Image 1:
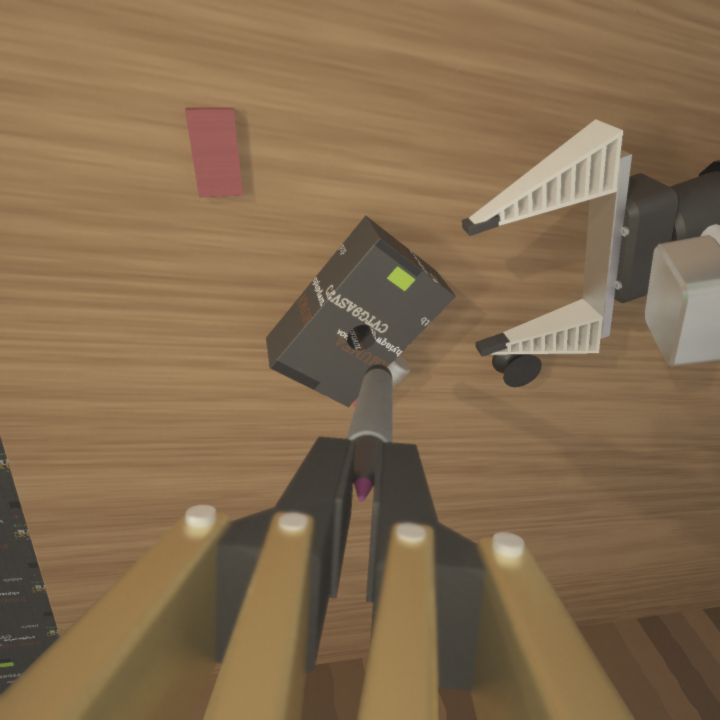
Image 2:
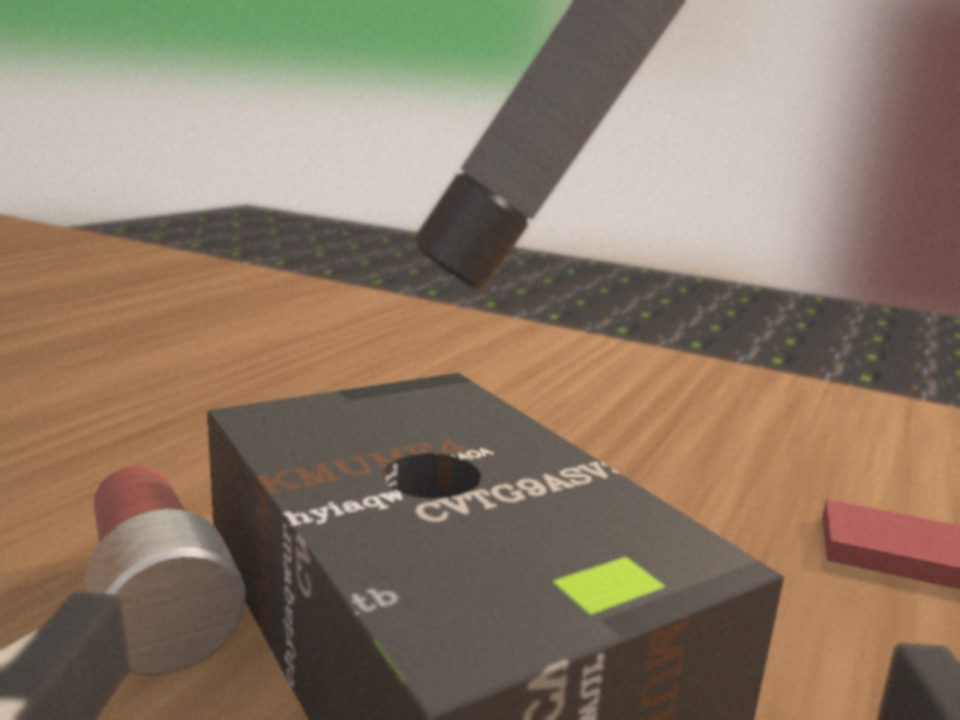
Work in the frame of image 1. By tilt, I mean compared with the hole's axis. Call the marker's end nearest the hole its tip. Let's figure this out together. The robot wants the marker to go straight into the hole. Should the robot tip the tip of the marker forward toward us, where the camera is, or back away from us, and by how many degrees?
Forward toward us, 32 degrees.
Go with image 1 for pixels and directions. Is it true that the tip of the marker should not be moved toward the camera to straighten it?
No
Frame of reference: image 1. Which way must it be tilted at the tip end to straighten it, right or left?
left
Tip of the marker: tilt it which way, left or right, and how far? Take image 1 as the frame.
6° to the left
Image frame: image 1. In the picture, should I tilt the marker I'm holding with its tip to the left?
Yes
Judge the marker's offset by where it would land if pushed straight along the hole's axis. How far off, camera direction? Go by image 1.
0.9 mm too close to the camera.
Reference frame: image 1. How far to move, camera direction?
0.9 mm away from the camera.
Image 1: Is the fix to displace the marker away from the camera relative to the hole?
Yes
